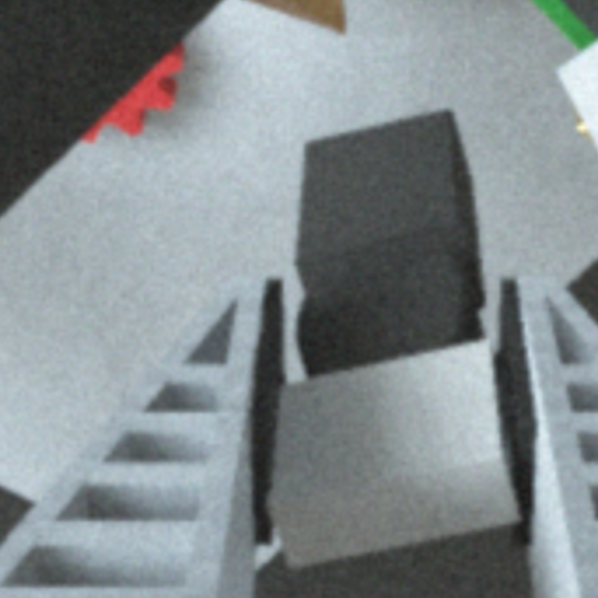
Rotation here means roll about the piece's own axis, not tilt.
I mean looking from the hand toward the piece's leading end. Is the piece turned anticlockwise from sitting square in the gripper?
yes
